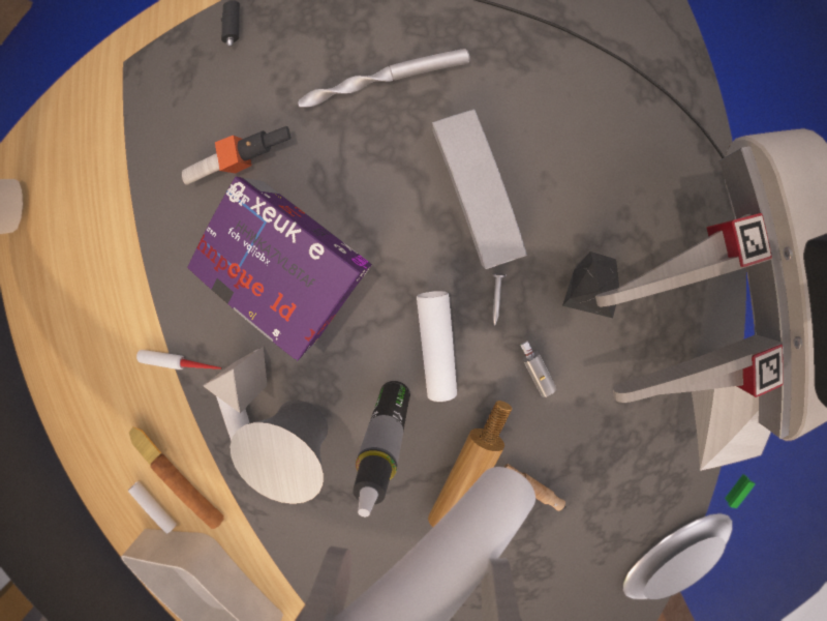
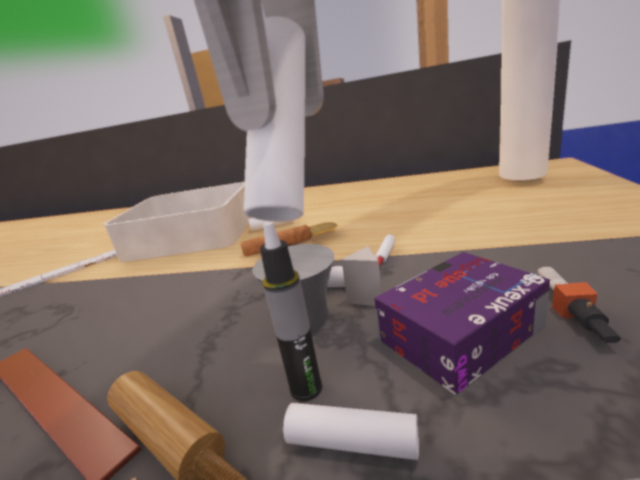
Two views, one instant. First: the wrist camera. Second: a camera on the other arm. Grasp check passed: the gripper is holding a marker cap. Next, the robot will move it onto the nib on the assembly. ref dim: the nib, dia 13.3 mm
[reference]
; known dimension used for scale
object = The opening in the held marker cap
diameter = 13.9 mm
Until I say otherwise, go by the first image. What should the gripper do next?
Swing the marker cap's tail end 34 deg right and 6 deg to the near side, pivoting on its leading end. Shift the marker cap 41 mm left and 30 mm to the far side. Then slide it straight on.
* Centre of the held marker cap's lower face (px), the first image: (507, 490)
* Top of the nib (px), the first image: (363, 512)
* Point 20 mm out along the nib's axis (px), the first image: (352, 556)
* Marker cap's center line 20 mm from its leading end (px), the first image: (465, 543)
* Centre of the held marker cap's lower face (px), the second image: (274, 214)
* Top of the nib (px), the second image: (268, 223)
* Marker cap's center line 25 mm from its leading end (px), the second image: (276, 128)
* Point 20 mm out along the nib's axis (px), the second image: (257, 176)
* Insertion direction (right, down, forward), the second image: [0.16, 0.91, 0.37]
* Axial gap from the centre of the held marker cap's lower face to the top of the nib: 18 mm
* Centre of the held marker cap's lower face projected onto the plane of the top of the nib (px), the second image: (287, 275)
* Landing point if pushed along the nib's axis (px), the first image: (498, 449)
